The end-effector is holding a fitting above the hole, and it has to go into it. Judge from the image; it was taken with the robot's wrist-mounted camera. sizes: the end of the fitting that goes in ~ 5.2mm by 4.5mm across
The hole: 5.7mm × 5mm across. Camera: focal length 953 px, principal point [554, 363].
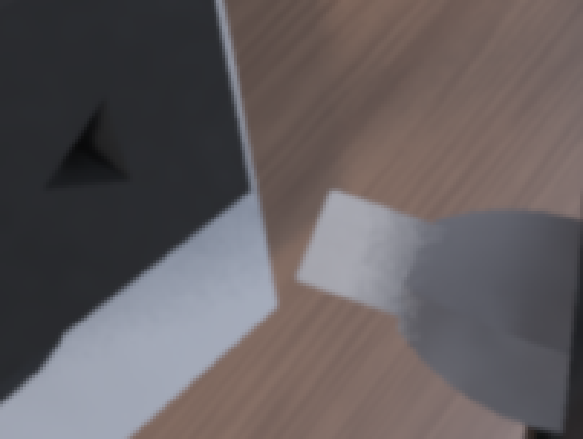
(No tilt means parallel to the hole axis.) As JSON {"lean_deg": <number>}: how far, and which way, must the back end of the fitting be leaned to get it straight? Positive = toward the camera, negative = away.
{"lean_deg": 13}
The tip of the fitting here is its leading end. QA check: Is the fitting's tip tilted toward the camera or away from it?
The tip is tilted 13° toward the camera.
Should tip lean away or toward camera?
away
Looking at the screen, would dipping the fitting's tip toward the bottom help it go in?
No
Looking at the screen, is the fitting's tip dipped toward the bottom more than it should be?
Yes
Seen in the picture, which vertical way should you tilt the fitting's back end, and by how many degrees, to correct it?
Down, 10°
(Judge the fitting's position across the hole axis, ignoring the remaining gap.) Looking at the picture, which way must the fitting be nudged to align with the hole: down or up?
Down
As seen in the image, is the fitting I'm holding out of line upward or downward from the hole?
upward
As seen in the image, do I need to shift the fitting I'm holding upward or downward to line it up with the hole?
downward
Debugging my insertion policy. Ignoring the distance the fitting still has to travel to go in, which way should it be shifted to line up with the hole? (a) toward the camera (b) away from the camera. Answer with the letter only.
a
